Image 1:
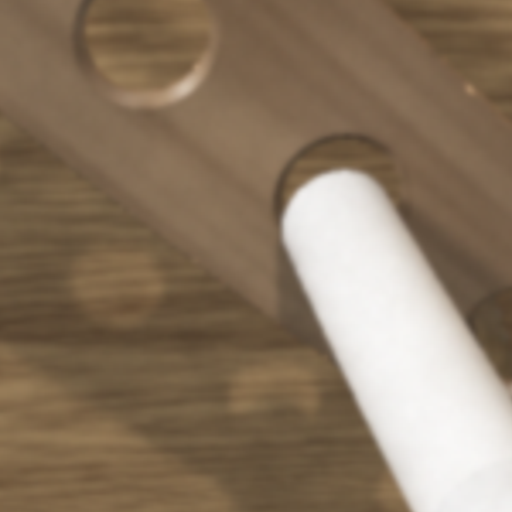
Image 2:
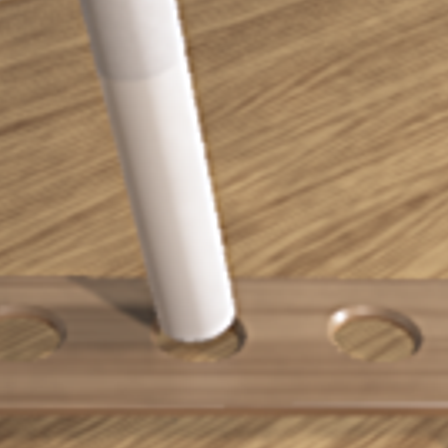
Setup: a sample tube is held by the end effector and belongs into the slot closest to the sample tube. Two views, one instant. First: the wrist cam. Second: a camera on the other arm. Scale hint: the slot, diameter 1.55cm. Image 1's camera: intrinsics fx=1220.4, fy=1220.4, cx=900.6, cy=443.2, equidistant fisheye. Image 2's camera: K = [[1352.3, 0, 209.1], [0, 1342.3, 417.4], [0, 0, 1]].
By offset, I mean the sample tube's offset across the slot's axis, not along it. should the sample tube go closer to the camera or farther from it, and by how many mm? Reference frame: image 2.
closer to the camera, 1.9 mm
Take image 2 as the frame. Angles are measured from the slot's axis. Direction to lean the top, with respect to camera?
Away from the camera.
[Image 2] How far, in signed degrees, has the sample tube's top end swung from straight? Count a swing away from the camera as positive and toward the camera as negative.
-6°
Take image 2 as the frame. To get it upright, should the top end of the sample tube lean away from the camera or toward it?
away
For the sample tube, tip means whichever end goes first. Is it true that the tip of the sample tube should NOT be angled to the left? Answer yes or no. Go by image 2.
no
